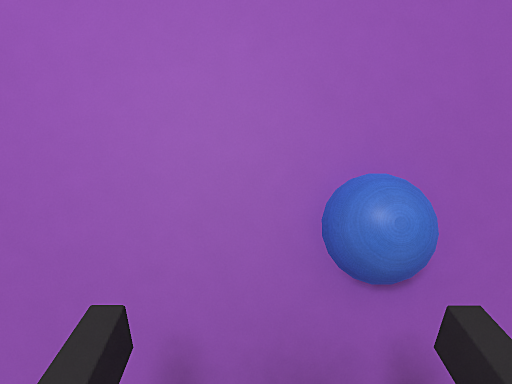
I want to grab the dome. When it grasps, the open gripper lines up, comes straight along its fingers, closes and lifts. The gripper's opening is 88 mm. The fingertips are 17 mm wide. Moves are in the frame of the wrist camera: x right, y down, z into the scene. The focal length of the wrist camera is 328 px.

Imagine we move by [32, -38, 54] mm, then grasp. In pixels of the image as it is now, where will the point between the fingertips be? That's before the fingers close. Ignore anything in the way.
[346, 193]

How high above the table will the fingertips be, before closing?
21 mm

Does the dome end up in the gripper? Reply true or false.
false
